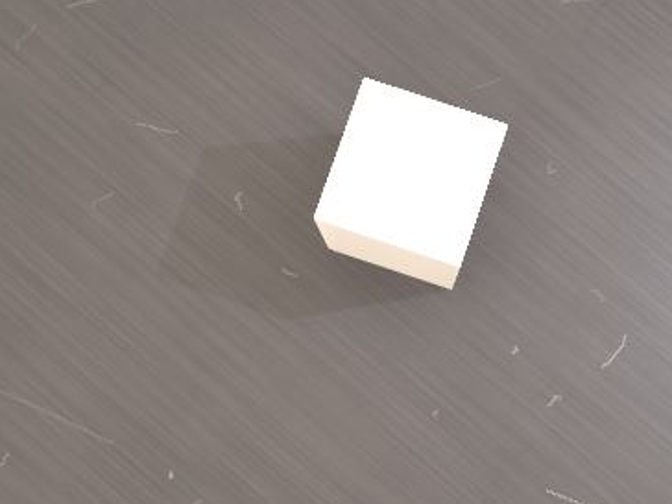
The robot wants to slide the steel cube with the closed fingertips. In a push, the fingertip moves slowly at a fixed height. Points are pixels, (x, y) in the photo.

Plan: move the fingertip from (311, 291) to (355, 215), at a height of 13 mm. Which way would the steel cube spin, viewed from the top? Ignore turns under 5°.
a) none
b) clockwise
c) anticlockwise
b
